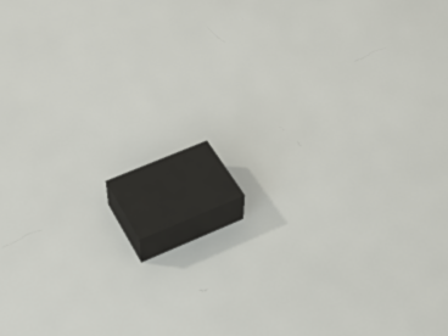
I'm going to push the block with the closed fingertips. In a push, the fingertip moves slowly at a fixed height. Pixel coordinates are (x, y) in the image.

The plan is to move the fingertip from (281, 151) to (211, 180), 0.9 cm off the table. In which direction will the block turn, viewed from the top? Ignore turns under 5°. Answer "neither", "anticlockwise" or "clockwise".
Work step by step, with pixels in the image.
In the image, it goes mostly left.
The center of mass is at (174, 200).
The push's line passes through the center of mass.
Pushing left, through the center of mass, slides it with almost no turn.
Answer: neither
